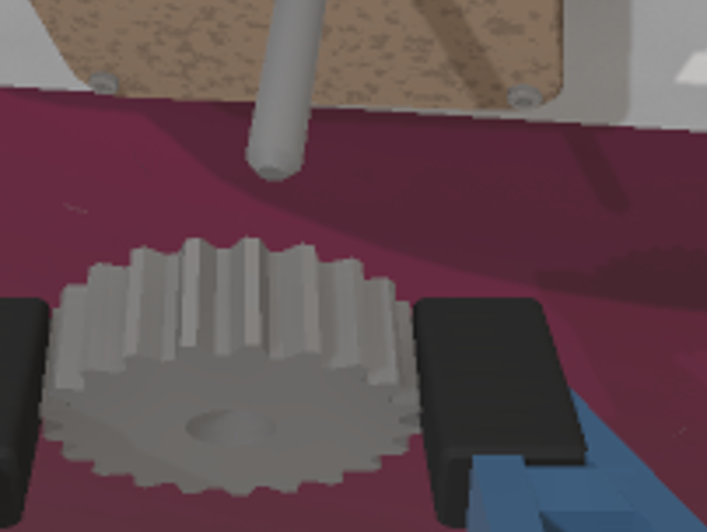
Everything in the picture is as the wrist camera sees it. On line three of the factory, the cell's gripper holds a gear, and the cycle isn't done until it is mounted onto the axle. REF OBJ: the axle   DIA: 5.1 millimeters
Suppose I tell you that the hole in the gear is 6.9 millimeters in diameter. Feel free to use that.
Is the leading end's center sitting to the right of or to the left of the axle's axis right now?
left
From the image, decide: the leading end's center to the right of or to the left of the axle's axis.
left
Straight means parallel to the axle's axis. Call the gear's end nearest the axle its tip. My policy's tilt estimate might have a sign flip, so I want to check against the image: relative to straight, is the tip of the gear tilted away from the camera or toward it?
The tip is tilted away from the camera.
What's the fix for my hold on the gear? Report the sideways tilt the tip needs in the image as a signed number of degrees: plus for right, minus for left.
9°
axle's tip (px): (271, 173)
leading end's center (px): (232, 326)
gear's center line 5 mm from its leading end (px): (231, 390)
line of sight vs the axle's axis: 64 degrees
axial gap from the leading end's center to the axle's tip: 14 mm
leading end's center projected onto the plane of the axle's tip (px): (259, 172)
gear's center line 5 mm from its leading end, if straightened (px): (220, 391)
